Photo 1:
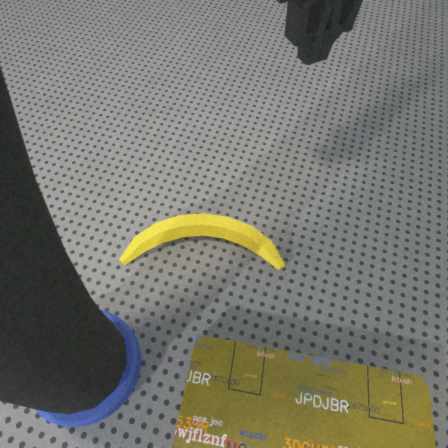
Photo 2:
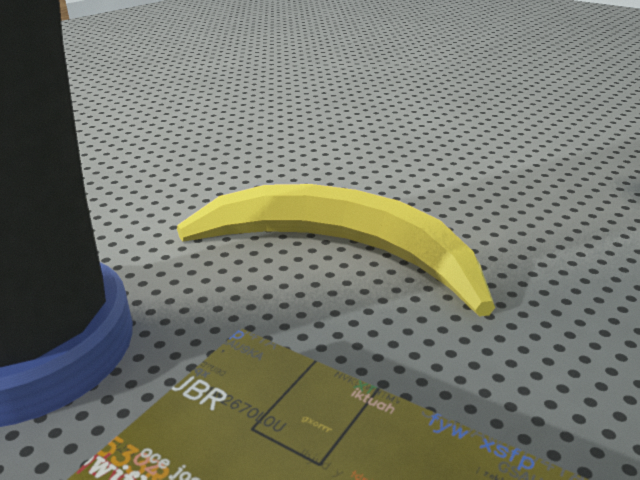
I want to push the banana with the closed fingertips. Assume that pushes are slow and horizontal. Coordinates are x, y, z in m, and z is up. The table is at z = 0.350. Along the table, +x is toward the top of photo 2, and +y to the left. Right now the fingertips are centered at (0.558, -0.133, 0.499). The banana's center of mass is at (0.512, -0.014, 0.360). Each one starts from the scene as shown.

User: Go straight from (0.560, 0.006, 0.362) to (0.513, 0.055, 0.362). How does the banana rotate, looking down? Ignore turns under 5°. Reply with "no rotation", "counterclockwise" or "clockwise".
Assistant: counterclockwise

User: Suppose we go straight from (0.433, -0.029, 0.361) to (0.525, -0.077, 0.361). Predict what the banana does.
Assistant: It slides, and turns counterclockwise by about 45° (seen from above).

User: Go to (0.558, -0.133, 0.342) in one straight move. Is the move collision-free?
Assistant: No.
